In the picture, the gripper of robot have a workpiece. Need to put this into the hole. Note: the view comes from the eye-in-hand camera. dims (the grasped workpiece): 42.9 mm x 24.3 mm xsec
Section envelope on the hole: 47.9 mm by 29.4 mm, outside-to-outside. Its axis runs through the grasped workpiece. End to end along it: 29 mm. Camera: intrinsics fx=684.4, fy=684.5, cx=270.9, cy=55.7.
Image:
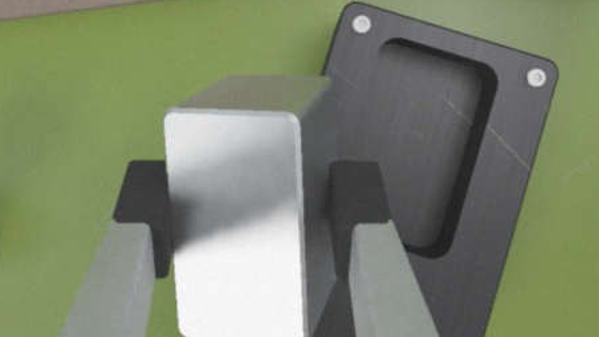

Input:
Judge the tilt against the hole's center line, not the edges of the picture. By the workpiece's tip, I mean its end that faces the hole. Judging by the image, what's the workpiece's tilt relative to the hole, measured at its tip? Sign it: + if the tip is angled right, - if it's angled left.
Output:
15°

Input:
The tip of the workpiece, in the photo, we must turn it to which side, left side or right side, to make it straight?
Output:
left

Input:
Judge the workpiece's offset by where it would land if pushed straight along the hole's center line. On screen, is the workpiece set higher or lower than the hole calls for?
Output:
lower

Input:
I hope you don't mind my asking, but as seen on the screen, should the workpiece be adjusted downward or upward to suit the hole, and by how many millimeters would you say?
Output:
Upward, 5 mm

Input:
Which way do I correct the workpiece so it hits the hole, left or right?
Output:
right

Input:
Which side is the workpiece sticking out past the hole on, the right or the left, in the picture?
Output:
left

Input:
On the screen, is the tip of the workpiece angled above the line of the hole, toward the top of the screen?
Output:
Yes

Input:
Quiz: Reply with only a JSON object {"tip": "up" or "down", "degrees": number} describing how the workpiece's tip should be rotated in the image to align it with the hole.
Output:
{"tip": "down", "degrees": 15}

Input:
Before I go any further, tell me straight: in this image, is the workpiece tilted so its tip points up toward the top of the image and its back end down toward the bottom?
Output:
Yes

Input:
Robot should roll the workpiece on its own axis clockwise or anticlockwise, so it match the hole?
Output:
clockwise
